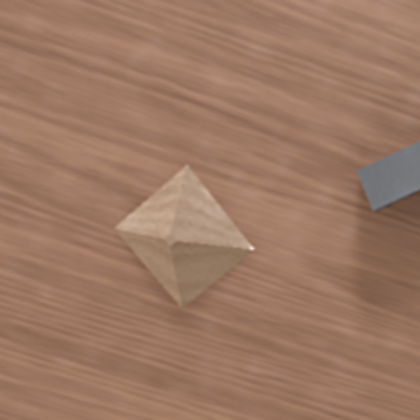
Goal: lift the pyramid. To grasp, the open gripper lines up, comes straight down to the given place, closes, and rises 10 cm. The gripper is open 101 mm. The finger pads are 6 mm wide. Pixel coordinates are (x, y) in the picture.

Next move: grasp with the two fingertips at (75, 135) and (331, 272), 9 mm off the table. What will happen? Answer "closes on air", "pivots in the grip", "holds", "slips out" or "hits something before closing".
closes on air
